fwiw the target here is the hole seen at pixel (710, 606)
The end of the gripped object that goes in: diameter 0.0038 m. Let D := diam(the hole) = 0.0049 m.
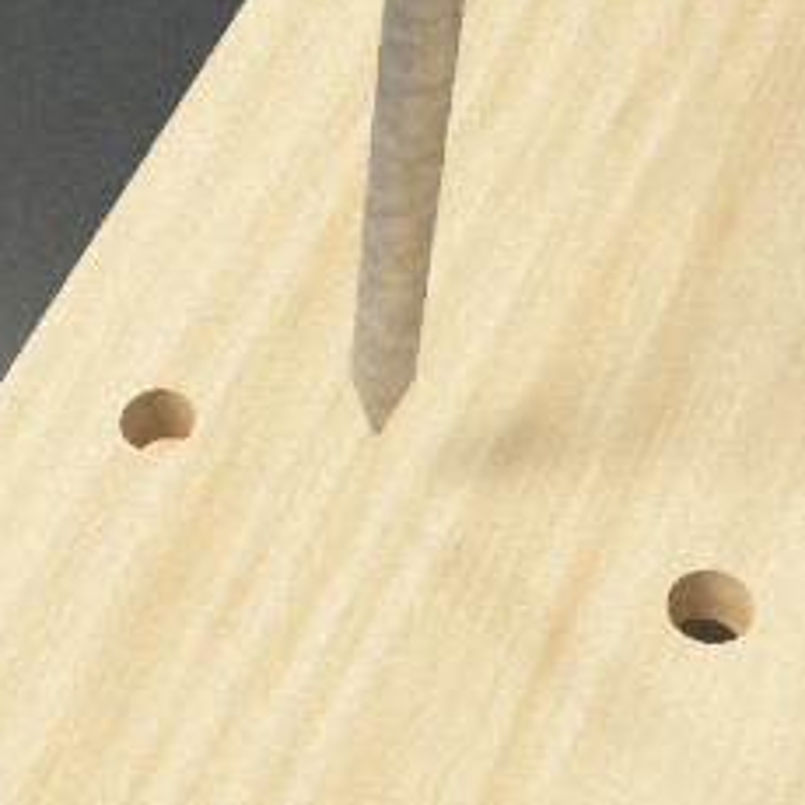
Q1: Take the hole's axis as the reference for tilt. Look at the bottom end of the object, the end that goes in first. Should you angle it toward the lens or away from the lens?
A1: away

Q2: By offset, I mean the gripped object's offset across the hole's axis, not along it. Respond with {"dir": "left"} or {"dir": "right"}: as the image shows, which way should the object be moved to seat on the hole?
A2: {"dir": "right"}

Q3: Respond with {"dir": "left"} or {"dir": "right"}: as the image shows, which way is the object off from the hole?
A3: {"dir": "left"}

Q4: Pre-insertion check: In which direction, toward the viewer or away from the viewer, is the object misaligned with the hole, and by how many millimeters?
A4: Away from the viewer, 8 mm

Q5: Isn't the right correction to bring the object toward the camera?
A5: Yes

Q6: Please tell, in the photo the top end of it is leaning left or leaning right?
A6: right

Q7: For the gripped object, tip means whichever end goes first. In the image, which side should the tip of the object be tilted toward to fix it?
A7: Right

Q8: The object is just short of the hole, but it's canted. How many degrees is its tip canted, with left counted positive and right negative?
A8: +7°
